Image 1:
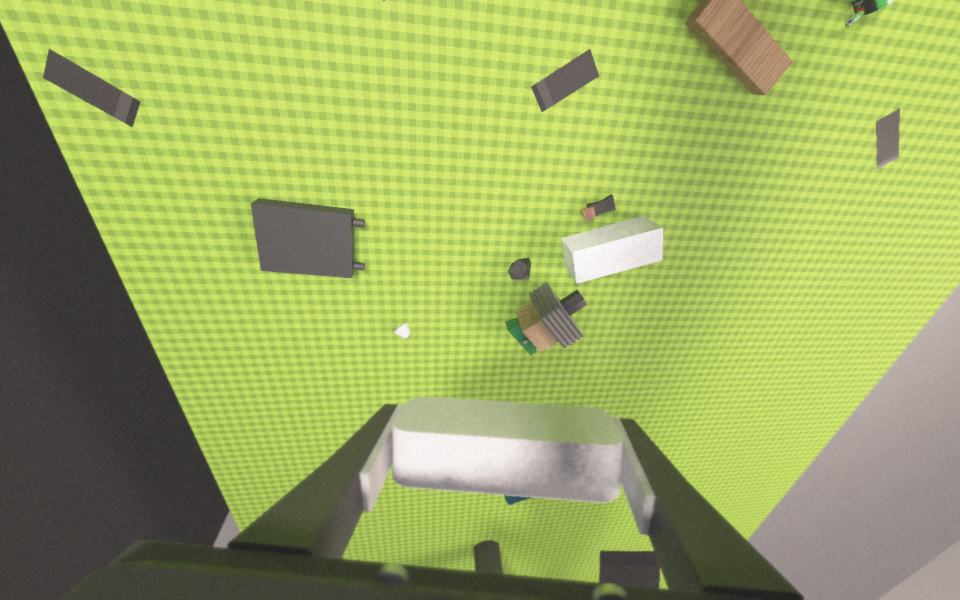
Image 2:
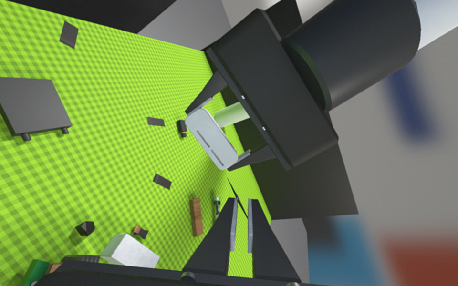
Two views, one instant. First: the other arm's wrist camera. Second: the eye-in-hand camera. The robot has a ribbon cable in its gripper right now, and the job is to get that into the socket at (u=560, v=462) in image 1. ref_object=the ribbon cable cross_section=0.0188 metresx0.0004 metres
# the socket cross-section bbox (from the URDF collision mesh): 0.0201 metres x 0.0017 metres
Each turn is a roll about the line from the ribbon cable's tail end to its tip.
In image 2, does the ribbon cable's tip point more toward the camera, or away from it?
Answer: away
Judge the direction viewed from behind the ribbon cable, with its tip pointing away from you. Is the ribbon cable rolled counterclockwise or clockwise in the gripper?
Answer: counterclockwise
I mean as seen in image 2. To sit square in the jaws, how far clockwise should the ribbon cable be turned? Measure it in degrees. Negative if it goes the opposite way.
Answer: 30.5
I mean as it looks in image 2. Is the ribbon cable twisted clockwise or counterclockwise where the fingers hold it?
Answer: counterclockwise
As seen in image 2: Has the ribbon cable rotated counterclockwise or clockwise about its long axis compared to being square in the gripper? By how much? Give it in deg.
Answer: 30.5° counterclockwise
